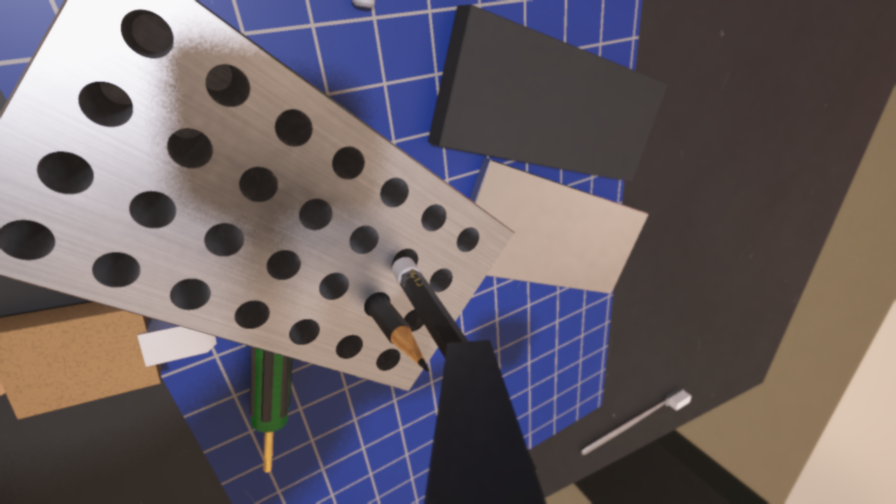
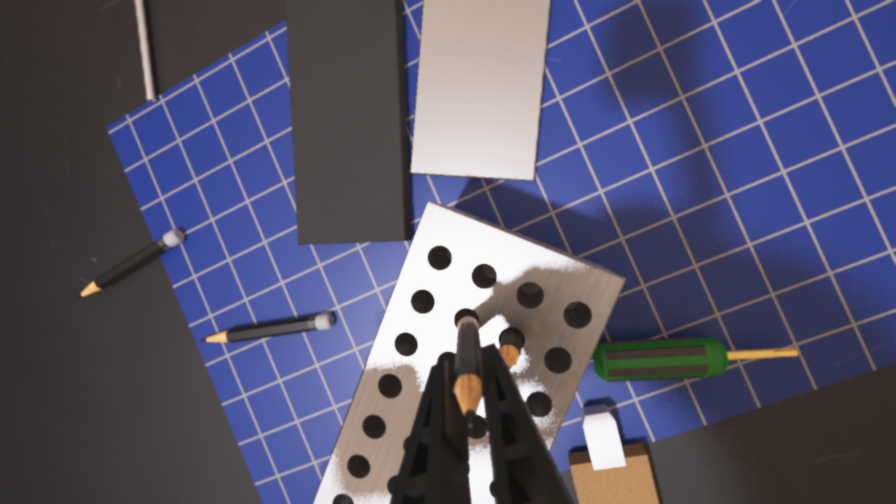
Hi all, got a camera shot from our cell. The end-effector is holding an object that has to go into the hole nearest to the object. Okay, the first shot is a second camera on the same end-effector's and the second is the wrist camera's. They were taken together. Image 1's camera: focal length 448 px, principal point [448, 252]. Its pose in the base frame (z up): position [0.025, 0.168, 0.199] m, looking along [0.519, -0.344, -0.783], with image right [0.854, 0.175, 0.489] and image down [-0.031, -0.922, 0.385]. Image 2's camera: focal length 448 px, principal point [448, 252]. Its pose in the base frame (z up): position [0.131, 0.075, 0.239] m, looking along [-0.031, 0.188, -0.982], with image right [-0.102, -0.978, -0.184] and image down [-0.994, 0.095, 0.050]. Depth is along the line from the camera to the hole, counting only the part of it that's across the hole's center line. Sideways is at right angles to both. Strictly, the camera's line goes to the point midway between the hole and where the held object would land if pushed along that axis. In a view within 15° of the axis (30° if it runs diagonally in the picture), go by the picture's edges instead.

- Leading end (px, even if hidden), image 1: [402, 265]
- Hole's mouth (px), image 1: [405, 261]
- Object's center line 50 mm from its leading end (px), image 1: [463, 360]
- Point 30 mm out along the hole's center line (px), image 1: [444, 299]
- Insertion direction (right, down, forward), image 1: [-0.49, -0.38, 0.78]
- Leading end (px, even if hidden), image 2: [468, 326]
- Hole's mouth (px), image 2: [466, 320]
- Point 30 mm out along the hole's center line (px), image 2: [453, 338]
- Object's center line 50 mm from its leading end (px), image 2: [469, 368]
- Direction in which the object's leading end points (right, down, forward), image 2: [0.04, -0.07, 1.00]
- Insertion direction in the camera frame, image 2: [0.18, -0.05, 0.98]
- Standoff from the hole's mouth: 1.9 mm
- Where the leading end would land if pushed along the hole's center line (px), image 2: [468, 325]
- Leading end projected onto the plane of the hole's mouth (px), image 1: [400, 263]
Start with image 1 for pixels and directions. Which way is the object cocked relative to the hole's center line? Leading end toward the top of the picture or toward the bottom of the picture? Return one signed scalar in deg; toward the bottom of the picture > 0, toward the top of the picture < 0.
-7.6
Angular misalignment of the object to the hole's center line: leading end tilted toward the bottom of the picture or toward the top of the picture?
Up
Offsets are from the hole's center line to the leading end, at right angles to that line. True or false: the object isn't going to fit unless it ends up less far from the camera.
False
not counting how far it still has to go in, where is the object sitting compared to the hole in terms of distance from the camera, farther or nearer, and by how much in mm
nearer, 1.1 mm
